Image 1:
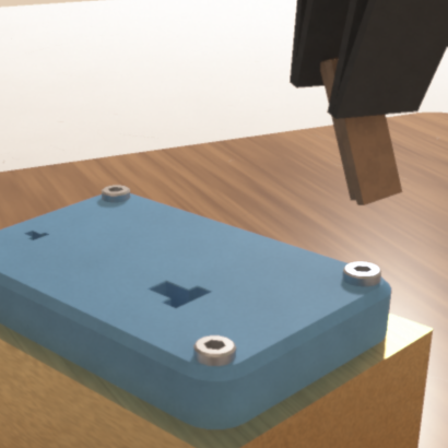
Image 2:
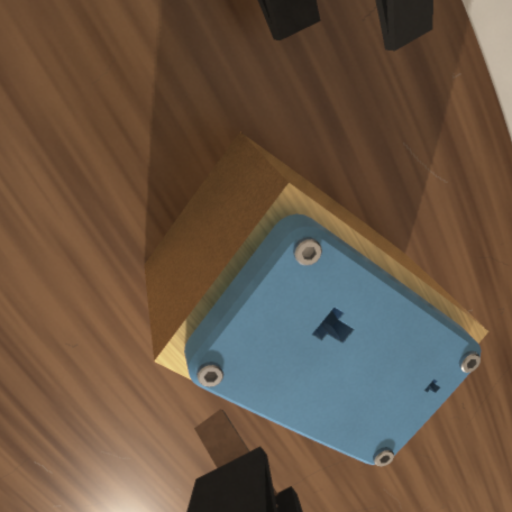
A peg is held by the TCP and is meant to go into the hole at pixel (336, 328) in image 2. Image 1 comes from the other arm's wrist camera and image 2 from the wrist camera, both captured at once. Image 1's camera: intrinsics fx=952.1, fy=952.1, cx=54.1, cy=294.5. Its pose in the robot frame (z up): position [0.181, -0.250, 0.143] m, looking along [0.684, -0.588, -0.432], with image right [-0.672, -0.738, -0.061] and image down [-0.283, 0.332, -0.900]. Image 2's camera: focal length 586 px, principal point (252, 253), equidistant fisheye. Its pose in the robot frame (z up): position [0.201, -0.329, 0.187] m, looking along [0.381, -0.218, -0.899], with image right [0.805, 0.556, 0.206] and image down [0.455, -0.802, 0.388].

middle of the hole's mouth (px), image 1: (175, 292)
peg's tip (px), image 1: (370, 198)
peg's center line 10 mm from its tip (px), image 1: (358, 142)
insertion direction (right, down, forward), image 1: [0.06, 0.90, 0.43]
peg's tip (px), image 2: (215, 425)
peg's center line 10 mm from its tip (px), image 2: (234, 456)
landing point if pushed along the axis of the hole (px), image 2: (207, 392)
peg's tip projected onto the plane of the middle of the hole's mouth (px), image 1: (364, 265)
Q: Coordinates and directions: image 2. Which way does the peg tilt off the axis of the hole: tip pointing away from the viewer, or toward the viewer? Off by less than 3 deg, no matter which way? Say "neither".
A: toward
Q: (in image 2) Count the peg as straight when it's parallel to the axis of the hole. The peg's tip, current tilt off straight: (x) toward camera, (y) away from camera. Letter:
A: x
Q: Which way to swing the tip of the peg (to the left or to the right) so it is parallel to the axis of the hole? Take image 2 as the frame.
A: right
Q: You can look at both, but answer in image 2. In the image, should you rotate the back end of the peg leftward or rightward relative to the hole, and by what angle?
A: Leftward, 11°
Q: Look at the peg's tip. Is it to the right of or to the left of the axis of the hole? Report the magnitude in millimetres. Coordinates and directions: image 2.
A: left, 35 mm
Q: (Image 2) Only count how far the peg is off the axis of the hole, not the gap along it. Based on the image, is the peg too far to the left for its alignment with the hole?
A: Yes
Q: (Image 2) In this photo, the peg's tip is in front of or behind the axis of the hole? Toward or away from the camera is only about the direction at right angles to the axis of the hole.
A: behind
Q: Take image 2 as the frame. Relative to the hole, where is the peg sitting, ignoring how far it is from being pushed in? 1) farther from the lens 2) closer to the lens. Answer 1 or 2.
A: 1
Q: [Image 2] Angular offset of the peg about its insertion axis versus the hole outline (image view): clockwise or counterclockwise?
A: clockwise
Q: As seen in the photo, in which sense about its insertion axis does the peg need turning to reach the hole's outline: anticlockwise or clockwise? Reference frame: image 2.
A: anticlockwise
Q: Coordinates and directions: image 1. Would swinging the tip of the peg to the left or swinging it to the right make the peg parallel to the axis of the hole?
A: left
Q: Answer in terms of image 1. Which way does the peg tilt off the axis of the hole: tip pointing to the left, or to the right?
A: right
